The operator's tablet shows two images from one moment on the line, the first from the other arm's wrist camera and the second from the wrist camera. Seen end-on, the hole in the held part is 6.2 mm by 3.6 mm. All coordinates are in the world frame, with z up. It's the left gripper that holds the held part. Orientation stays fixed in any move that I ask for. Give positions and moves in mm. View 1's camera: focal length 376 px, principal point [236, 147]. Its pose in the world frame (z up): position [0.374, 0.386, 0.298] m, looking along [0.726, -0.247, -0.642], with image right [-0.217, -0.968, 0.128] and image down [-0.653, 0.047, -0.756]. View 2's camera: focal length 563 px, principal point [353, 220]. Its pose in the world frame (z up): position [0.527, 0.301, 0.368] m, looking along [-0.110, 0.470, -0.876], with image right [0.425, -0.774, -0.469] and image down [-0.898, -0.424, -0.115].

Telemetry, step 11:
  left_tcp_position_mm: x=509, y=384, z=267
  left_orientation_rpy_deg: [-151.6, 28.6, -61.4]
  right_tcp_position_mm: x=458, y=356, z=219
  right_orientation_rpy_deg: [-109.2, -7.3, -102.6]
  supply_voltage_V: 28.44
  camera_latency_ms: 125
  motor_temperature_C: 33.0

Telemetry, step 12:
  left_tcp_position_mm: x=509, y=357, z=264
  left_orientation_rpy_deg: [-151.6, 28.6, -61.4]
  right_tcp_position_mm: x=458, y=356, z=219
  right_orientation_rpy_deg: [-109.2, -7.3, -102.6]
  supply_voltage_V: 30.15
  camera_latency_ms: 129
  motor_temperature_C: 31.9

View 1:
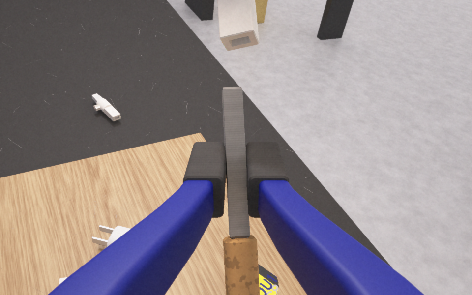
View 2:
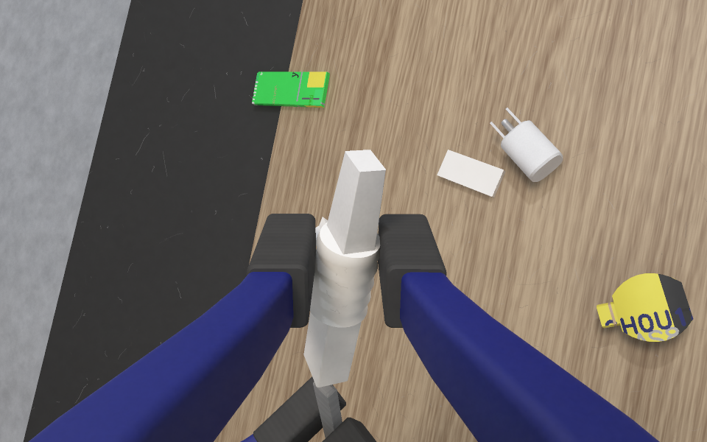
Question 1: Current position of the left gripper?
x=509, y=357, z=264
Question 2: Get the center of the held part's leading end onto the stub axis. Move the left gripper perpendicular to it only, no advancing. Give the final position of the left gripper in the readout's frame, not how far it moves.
x=510, y=360, z=263
